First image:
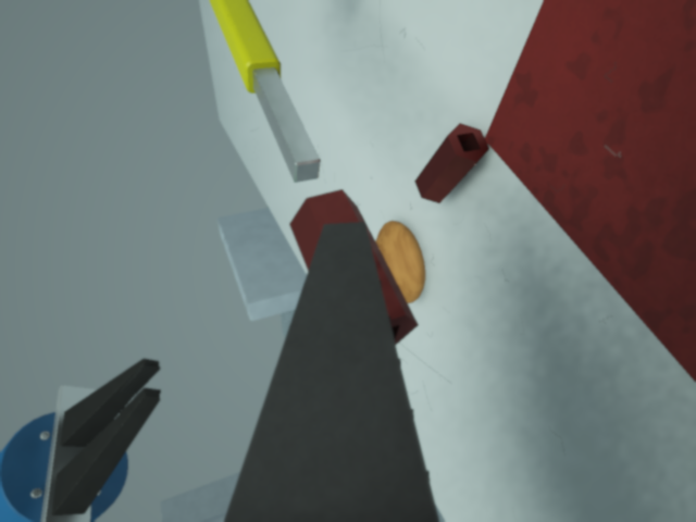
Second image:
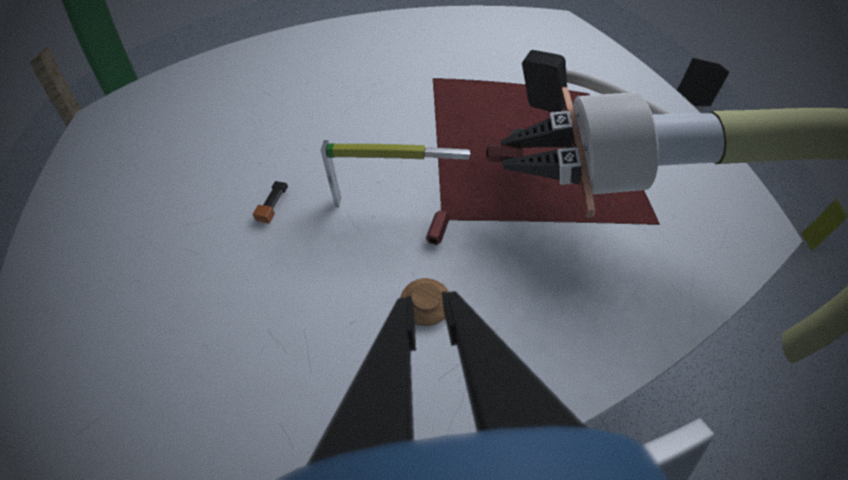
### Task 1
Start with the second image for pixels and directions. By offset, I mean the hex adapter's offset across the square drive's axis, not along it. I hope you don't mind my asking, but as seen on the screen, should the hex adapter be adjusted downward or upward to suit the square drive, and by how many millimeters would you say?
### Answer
Downward, 2.9 mm
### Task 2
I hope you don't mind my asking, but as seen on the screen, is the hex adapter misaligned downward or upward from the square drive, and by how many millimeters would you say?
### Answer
Upward, 2.9 mm
